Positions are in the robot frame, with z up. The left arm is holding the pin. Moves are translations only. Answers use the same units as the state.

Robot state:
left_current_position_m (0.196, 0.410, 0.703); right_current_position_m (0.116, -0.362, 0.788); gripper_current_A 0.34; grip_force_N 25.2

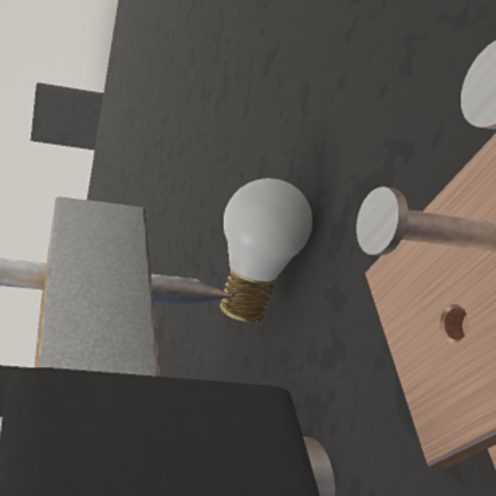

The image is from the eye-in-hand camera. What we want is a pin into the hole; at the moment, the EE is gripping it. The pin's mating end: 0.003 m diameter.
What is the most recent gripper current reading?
0.34 A

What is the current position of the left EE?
(0.196, 0.410, 0.703)

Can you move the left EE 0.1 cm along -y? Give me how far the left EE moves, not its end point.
(0.000, -0.001, 0.000)
